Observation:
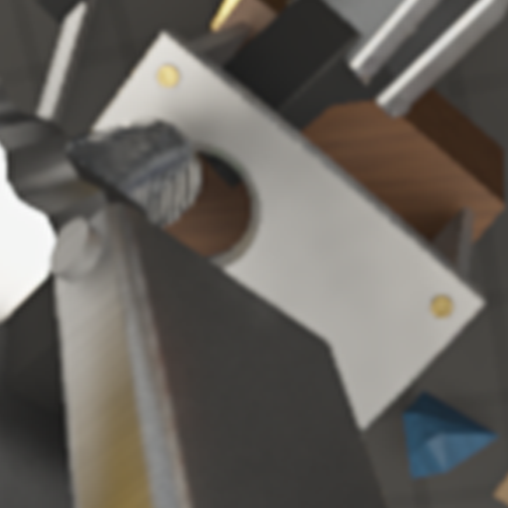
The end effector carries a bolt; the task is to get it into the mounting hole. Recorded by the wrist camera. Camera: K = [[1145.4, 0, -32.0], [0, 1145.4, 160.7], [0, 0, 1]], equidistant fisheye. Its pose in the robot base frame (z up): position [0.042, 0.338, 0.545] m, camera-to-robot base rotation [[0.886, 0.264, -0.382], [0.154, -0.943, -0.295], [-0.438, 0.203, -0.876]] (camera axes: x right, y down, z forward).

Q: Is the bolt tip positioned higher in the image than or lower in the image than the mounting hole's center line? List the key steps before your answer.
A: Leading end at [148, 171], mounting hole at [194, 208]
Gap along the axis ≈ 1.9 mm
Pushed straight in, it lands at [151, 169]
Its miss has a component of 34.2 px toward the top of the picture
Scale that way ≈ 5.38 px/mm
Offset = 34.2 / 5.38 = 6.4 mm
Answer: Higher

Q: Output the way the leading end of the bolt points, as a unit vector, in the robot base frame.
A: [-0.02, -0.10, -0.99]

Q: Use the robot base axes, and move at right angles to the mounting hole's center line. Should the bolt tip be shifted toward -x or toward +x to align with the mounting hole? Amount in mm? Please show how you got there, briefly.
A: Move to the right ≈ 8.4 mm, along [0.99, 0.17, 0.00]
Move toward the bottom of the picture ≈ 6.4 mm, along [0.17, -0.99, 0.00]
x: 8.4 × 0.99 + 6.4 × 0.17 = 9.4 mm
Answer: 9.4 mm +x

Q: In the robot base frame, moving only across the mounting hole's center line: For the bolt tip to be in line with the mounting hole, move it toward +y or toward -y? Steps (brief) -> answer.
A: Move to the right ≈ 8.4 mm, along [0.99, 0.17, 0.00]
Move toward the bottom of the picture ≈ 6.4 mm, along [0.17, -0.99, 0.00]
y: 8.4 × 0.17 + 6.4 × -0.99 = -4.9 mm
Answer: -y

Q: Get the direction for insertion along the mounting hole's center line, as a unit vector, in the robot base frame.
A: [0.00, 0.00, -1.00]

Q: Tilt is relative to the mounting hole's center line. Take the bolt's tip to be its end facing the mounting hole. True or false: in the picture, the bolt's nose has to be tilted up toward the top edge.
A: True

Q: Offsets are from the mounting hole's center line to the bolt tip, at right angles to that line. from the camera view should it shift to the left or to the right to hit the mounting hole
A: to the right

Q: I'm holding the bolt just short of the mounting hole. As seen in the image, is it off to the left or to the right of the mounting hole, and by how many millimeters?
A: To the left, 8.4 mm
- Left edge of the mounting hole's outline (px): [141, 202]
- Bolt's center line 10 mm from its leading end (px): [133, 178]
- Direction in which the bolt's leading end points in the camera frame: [0.40, -0.11, 0.91]
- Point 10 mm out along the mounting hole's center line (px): [179, 222]
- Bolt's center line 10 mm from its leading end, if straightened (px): [131, 184]
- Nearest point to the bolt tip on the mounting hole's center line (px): [192, 211]
